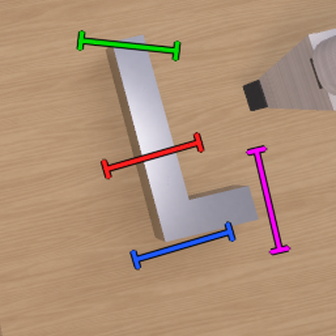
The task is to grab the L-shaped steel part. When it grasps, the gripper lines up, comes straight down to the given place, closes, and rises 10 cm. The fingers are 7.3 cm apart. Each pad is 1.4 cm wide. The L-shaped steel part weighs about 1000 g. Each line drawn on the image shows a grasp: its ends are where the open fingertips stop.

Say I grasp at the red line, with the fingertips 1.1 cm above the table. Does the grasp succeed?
Yes.
